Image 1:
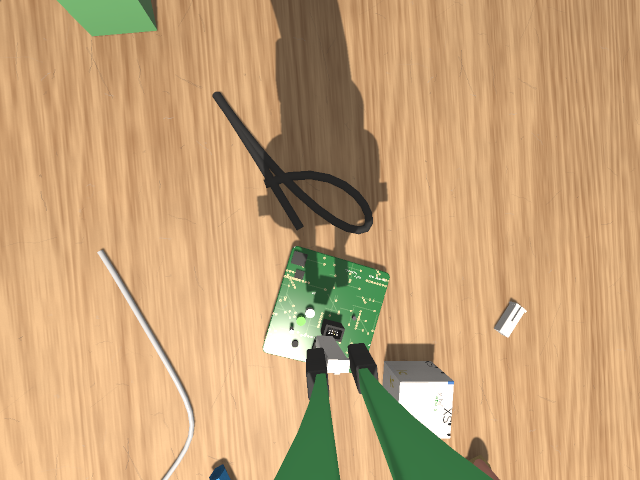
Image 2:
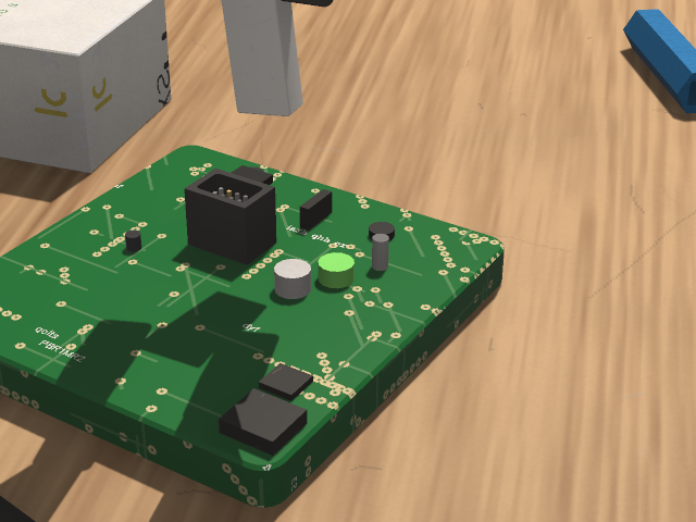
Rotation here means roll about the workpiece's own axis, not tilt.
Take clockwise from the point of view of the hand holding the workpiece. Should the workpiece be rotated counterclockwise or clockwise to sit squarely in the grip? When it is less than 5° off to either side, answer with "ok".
counterclockwise
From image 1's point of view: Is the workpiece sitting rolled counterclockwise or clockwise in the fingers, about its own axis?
clockwise
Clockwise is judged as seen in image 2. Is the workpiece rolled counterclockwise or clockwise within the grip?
clockwise
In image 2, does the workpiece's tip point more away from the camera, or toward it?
away
